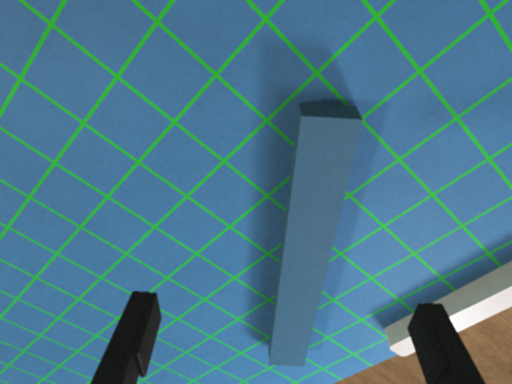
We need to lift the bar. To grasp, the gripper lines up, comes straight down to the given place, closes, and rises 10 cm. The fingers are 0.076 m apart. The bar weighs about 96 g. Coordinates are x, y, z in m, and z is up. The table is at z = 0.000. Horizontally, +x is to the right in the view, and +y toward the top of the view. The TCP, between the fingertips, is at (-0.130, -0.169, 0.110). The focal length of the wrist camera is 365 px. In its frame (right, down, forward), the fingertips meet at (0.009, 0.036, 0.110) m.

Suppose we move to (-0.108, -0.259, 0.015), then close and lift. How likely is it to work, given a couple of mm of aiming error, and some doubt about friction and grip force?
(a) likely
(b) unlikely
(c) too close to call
c

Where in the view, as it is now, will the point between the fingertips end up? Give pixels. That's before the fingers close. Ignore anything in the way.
(307, 272)

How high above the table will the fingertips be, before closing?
0.015 m

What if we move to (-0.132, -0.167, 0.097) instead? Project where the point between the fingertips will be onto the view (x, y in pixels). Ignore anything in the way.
(278, 271)

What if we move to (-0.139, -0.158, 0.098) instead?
(256, 254)

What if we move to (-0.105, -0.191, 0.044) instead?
(329, 223)

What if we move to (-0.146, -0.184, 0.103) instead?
(235, 319)

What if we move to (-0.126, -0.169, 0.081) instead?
(293, 241)

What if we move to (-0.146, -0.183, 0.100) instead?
(235, 309)

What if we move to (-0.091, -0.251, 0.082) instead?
(353, 365)
